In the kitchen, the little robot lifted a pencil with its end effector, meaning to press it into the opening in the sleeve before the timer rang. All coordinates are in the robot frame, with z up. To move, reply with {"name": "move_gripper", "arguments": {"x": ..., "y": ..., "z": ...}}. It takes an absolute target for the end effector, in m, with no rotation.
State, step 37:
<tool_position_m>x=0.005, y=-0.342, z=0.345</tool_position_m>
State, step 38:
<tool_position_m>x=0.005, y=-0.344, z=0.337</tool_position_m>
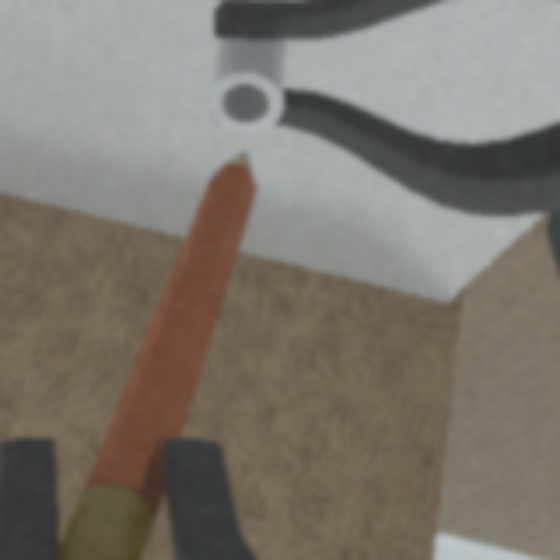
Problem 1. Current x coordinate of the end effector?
0.005 m
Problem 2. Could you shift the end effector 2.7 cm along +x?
{"name": "move_gripper", "arguments": {"x": 0.032, "y": -0.344, "z": 0.337}}
